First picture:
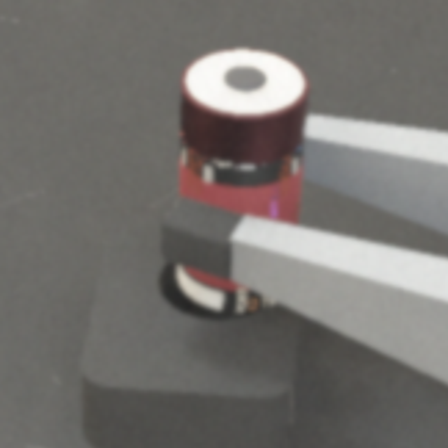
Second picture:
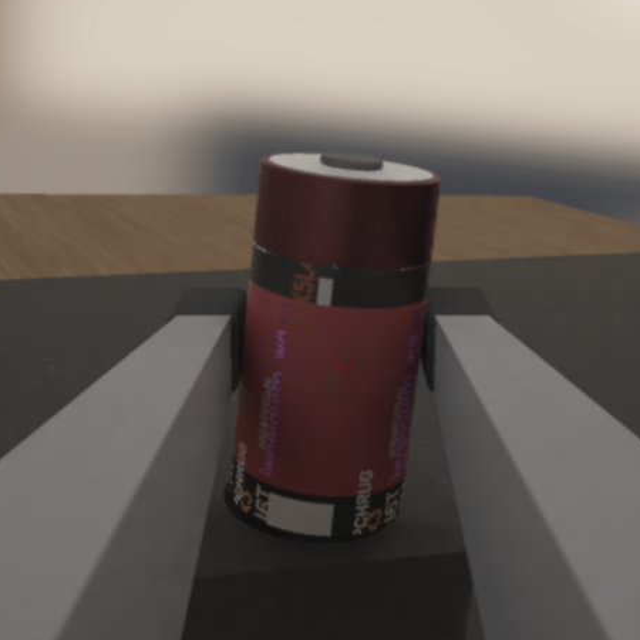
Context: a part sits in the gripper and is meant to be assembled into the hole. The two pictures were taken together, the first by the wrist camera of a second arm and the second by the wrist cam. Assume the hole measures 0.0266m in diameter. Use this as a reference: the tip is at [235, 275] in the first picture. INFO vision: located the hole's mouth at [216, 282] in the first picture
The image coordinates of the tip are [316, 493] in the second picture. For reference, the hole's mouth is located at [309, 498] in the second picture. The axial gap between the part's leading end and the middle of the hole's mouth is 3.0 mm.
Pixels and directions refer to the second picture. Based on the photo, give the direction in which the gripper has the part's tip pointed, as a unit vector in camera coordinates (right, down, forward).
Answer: [-0.10, 0.98, 0.15]
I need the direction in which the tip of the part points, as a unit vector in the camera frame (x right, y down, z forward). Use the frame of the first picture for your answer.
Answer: [-0.03, 0.76, 0.65]
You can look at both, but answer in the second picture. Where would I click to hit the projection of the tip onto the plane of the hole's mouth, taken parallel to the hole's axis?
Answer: [314, 512]
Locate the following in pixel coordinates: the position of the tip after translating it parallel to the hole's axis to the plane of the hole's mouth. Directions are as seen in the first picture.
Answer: [235, 285]
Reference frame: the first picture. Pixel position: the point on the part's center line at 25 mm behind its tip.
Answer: [240, 183]
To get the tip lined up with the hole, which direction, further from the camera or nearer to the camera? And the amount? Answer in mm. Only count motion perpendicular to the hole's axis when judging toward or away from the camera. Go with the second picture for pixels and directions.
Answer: 4 mm further
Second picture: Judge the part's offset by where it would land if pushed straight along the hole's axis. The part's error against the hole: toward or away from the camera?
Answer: Toward
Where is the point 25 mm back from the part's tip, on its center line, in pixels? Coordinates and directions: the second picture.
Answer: [333, 334]
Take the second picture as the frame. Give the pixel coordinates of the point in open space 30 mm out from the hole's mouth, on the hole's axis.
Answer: [328, 312]
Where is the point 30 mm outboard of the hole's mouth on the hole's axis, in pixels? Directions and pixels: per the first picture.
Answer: [220, 172]
